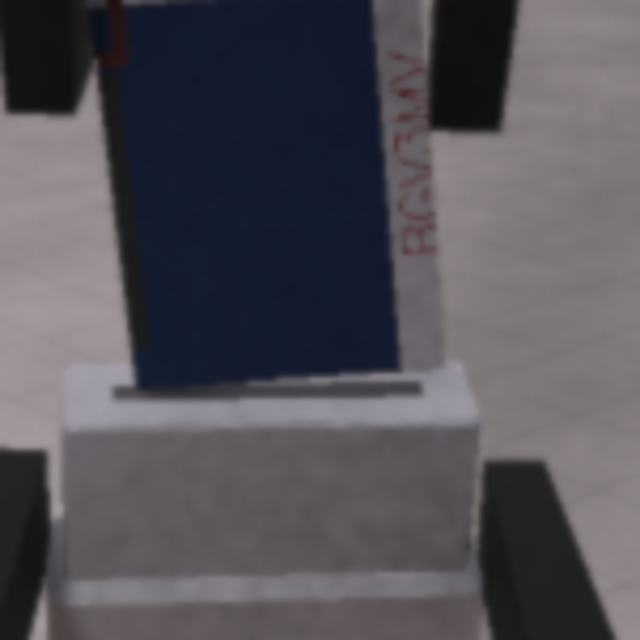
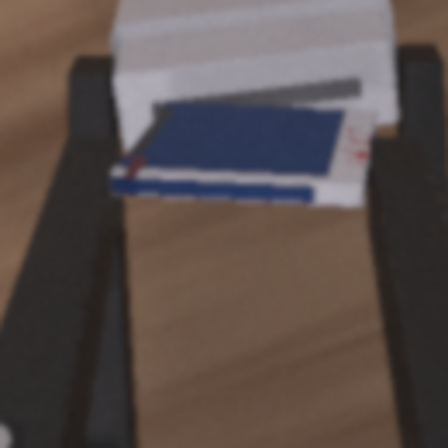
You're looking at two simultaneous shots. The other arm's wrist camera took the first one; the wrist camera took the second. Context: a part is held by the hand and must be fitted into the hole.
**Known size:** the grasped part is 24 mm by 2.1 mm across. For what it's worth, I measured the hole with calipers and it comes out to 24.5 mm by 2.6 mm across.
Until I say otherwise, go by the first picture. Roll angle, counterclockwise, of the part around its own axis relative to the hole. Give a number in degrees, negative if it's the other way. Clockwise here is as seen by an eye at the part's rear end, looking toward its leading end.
-8

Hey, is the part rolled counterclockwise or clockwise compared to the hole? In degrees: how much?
Clockwise, 8°

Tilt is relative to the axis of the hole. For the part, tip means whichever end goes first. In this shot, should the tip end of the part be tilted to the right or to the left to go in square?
It should be tilted to the left.

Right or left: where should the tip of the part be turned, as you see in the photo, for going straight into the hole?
left

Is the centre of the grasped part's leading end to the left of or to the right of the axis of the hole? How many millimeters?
Right, 1.7 mm

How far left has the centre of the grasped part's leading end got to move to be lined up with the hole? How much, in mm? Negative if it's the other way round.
+1.7

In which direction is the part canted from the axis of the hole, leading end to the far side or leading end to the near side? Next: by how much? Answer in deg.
Near side, 8°

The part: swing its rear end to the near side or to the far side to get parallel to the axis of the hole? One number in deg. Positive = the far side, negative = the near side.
-8
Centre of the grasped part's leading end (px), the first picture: [290, 375]
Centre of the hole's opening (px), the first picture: [268, 391]
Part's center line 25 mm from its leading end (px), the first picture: [259, 55]
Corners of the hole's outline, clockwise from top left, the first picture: [111, 385], [420, 381], [425, 396], [111, 401]
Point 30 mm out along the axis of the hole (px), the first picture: [280, 21]
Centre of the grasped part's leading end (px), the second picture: [271, 114]
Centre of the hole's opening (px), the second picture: [256, 99]
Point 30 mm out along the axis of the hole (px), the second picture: [260, 207]
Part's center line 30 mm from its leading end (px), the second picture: [237, 184]
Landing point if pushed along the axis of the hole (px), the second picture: [271, 108]
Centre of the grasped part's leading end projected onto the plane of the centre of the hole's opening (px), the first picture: [289, 398]
